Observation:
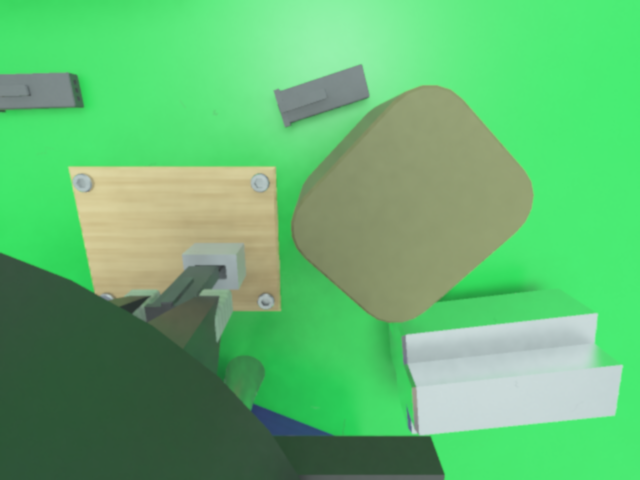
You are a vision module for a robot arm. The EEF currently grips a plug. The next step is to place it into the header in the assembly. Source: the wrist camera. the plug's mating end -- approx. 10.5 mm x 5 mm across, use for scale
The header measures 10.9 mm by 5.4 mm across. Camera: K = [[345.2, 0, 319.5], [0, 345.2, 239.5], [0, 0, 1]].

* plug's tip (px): [204, 272]
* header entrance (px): [210, 272]
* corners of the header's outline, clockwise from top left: [194, 264], [225, 264], [227, 279], [195, 279]
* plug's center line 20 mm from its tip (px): [182, 298]
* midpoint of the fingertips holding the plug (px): [182, 300]
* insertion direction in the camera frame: [0.00, -0.29, 0.96]
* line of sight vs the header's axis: 28 deg
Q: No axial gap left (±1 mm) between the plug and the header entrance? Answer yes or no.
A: yes
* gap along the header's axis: 0.2 mm
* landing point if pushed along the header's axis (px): [204, 271]
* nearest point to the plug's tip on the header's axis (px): [210, 272]
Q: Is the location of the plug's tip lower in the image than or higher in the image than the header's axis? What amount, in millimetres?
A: higher, 0.1 mm
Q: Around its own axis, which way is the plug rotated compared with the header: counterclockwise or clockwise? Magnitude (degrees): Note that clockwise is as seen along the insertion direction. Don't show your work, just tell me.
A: counterclockwise, 1 deg
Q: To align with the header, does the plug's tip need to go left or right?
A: right
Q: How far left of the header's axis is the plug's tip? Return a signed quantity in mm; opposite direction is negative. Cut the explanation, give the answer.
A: 2.3
